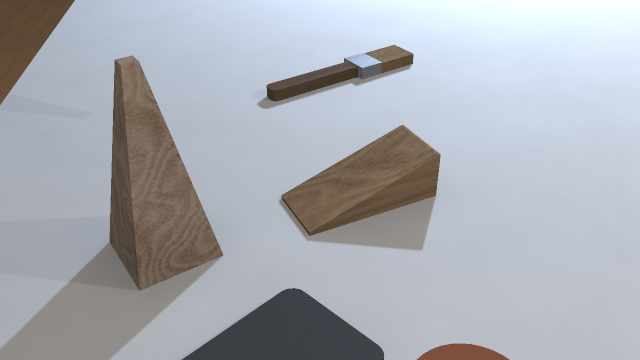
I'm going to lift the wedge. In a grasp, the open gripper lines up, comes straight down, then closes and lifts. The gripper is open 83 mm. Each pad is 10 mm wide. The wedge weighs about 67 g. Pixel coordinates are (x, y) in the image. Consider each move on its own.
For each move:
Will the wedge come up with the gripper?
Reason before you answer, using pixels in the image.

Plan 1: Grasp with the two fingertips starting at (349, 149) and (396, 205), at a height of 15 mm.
Way in: clear.
The fingers overlap it by 11 mm from their tips.
Width at the pads: 51 mm
Once gripped, the pads press on it about 5° from head-on.
Weight: about 67 g
Center of mass: (376, 178), 4 mm horizontally from the middle of where it's gripped
The pads can hold that.
Answer: Yes

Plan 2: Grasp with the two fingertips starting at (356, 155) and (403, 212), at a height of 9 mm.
Way in: clear.
The fingers overlap it by 19 mm from their tips.
Width at the pads: 51 mm
Once gripped, the pads press on it about 5° from head-on.
Weight: about 67 g
Center of mass: (376, 178), 2 mm horizontally from the middle of where it's gripped
The pads can hold that.
Answer: Yes

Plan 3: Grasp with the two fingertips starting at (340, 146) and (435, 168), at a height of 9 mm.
Way in: clear.
The fingers overlap it by 28 mm from their tips.
They meet a corner or a slope.
That's too steep for friction to hold.
Answer: No
